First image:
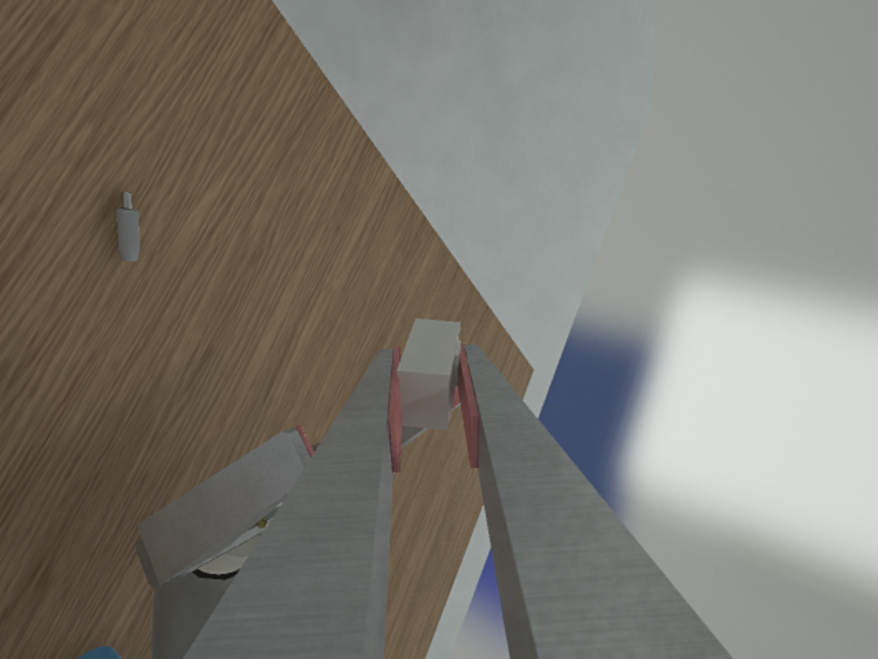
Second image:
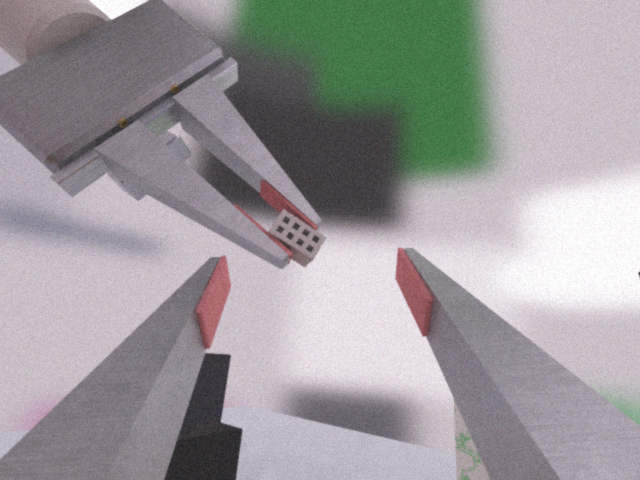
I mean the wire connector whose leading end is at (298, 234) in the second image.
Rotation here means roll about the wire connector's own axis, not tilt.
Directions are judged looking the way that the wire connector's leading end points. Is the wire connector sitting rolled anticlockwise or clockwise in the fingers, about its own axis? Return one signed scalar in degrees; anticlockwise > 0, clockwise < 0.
-11
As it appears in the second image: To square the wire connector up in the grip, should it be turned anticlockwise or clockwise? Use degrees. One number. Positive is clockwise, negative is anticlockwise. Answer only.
+11
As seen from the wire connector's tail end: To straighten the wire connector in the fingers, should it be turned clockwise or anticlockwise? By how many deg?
11 deg anticlockwise
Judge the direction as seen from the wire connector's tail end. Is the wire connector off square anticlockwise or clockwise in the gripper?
clockwise
